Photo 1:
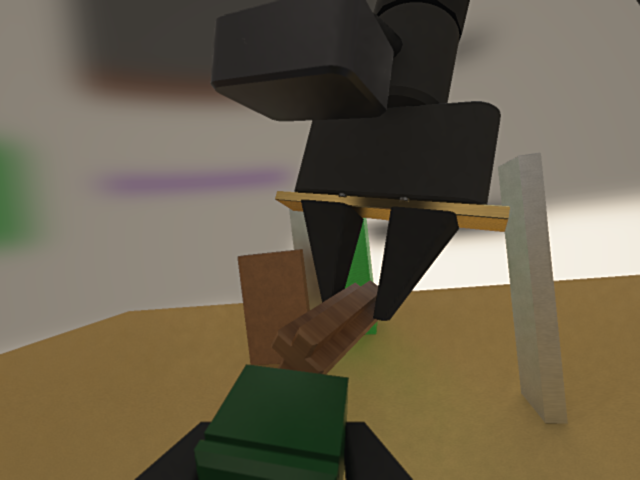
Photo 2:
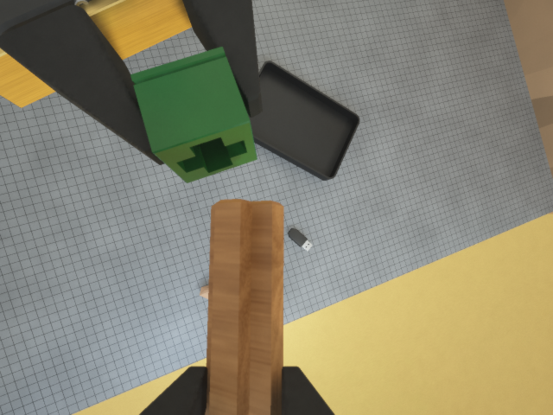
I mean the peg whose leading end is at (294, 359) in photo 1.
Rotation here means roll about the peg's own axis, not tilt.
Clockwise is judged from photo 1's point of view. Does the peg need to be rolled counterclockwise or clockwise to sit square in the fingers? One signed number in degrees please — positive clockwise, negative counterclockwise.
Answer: -25.0
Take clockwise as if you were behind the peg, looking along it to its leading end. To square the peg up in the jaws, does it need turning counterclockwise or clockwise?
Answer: clockwise
